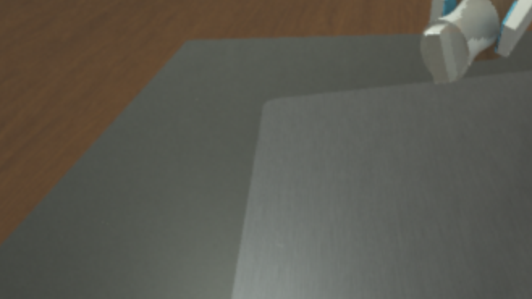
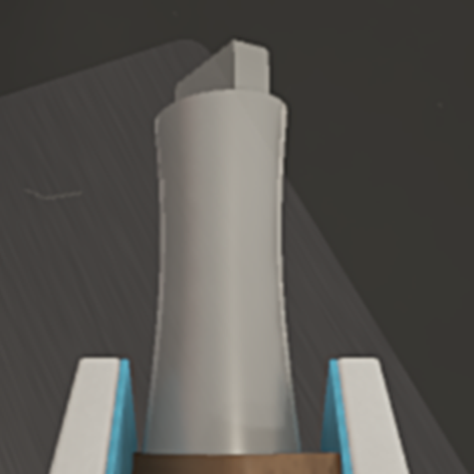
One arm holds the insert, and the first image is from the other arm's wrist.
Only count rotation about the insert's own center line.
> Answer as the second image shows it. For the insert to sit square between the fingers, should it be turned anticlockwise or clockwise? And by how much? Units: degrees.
31 degrees anticlockwise
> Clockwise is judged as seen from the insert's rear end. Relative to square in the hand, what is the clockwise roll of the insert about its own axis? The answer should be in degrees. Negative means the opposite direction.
31
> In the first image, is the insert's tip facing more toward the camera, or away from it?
Toward
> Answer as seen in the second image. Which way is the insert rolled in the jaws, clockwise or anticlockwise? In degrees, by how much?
31 degrees clockwise
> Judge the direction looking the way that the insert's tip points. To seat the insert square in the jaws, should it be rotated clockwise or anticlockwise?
Anticlockwise
